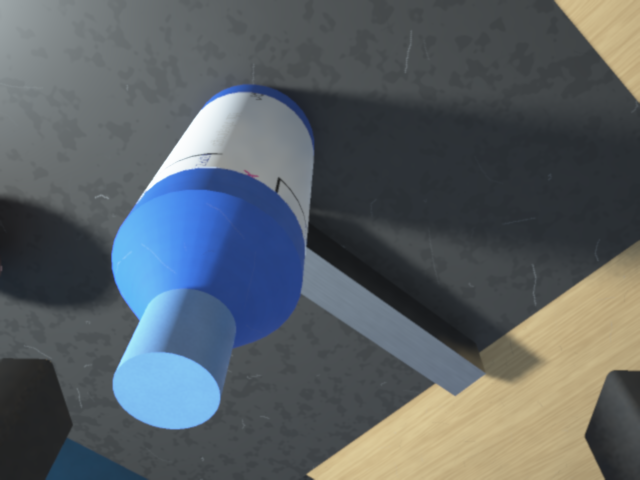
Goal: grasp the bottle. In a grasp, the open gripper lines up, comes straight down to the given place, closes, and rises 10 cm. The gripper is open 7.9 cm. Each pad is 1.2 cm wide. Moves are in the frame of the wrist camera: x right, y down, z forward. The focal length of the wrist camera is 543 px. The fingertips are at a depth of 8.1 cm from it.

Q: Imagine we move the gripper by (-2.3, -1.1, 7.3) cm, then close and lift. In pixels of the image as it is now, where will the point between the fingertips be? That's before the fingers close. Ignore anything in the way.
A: (240, 286)

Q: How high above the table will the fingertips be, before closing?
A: 15.5 cm

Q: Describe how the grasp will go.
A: A finger catches its edge, and pushes it aside.
